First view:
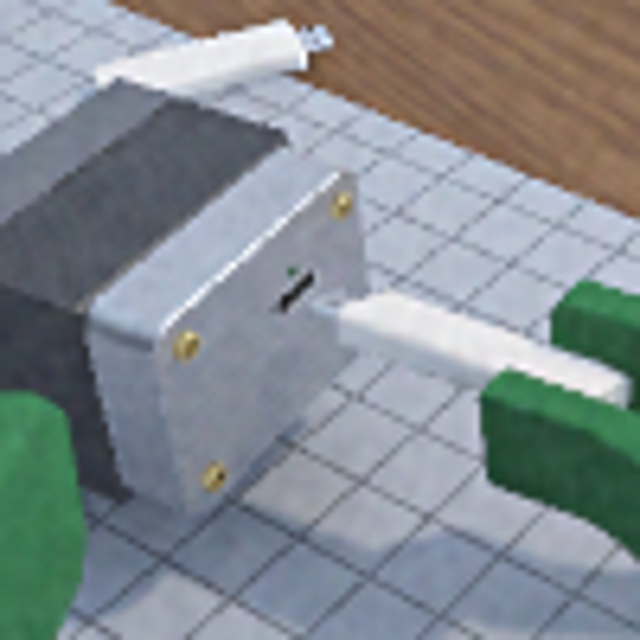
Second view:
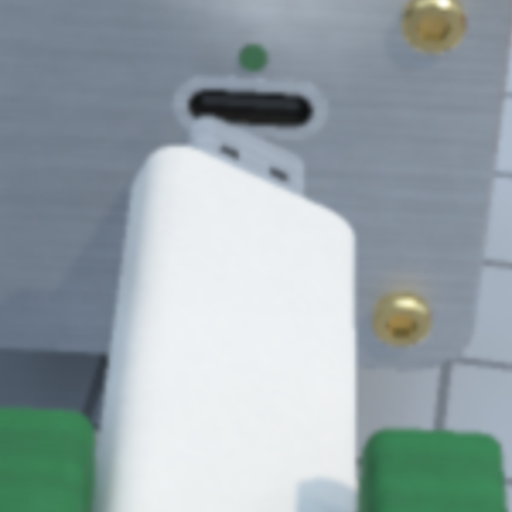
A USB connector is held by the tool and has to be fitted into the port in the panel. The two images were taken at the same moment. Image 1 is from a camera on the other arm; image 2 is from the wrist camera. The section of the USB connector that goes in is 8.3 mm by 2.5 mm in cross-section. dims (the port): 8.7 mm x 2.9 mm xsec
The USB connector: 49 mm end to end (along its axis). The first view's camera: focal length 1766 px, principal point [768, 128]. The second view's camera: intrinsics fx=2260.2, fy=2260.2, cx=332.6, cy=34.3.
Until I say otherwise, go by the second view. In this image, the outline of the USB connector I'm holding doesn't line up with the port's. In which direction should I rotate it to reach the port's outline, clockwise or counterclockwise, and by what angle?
Counterclockwise, 25°.

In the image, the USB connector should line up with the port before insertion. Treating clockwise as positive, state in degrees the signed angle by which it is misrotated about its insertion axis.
+25°

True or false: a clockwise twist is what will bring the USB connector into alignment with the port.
False

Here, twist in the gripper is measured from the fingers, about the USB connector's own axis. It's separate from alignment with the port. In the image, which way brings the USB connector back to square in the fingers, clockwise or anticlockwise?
anticlockwise

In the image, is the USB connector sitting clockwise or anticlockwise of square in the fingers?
clockwise

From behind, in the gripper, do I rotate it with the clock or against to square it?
against
